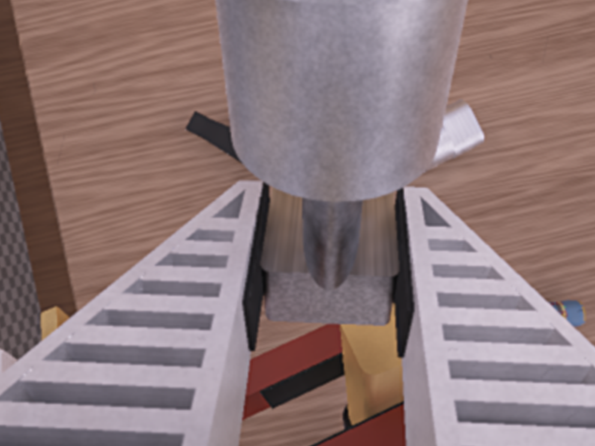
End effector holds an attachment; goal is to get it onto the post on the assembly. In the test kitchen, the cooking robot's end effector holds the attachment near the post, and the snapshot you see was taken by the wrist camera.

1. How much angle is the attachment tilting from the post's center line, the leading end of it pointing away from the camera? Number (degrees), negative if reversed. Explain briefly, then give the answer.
If it were straight, the attachment would be seen about 36° from end-on
It's seen about 38° from end-on
Its rear end leans 38 - 36 = 2° away from the camera, so its leading end points toward the camera
Final answer: -2
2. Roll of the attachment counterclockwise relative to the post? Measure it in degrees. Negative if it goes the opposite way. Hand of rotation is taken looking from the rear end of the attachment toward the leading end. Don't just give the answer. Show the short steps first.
Across its leading end, its midline runs from (271, 271) to (388, 276)
Matched to the post, that would run from (273, 290) to (382, 258)
So it's rolled about 23° clockwise
Final answer: -23
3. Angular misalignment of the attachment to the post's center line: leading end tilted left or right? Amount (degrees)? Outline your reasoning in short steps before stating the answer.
Leading end at (329, 274)
50 mm back along its center line: (339, 27)
If it were straight, that would be at (303, 37)
The difference has a component of 35.4 px right
At about 7.99 px/mm, that's 35.4 / 7.99 = 4.4 mm
Its rear end leans asin(4.4 / 50) = 5° that way, so its leading end points left
Final answer: left, 5°
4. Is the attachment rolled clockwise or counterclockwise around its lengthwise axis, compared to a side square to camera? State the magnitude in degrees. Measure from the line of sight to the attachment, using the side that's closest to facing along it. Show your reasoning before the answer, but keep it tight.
Across its leading end, its midline runs from (271, 271) to (388, 276)
Square to the camera, that would run from (271, 271) to (388, 276)
So it's rolled about 0°
Final answer: 0°
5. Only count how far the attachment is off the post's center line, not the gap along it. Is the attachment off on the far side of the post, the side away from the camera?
No
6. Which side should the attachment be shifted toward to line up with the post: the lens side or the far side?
the far side
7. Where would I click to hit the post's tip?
(385, 330)
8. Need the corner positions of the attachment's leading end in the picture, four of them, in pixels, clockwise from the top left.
(276, 229), (385, 233), (390, 327), (264, 321)
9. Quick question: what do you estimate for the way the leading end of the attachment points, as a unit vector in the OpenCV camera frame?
[-0.02, 0.73, 0.69]
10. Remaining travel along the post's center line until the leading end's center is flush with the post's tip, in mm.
29.2 mm
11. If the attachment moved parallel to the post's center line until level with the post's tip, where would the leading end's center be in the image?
(337, 349)
